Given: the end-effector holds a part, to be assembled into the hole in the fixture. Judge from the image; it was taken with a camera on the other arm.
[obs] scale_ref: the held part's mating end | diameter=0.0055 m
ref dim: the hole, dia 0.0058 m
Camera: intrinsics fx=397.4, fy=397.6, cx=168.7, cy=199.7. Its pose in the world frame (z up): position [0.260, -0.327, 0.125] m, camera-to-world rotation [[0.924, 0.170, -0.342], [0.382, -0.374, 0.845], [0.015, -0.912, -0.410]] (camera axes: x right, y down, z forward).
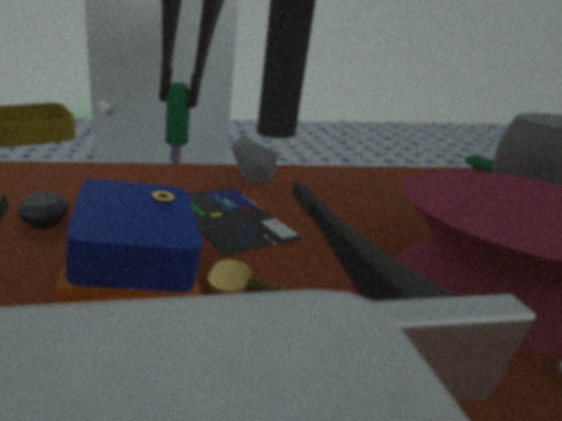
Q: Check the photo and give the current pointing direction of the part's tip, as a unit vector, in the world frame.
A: [-0.07, 0.10, -0.99]
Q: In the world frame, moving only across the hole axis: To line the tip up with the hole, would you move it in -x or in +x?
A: -x
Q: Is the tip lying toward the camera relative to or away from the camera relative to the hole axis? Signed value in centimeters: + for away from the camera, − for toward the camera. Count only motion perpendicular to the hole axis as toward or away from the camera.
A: -0.11
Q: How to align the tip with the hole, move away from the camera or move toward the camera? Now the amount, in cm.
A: away, 0.11 cm
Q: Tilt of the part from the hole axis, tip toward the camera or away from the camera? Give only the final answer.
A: away
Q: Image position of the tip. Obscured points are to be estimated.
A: (175, 161)
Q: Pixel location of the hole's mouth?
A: (163, 195)
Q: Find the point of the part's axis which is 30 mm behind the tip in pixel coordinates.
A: (178, 103)
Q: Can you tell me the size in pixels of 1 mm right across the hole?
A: 1.9
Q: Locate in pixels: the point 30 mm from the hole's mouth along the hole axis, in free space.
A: (170, 140)
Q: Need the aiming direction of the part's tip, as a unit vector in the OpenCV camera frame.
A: [-0.04, 0.86, 0.52]
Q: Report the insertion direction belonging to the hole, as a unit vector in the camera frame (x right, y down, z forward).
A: [-0.13, 0.91, 0.40]
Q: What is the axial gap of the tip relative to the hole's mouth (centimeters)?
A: 1.99 cm
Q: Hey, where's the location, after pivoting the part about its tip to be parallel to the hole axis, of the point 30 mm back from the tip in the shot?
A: (184, 102)
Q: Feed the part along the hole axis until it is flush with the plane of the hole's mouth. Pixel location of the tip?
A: (170, 197)
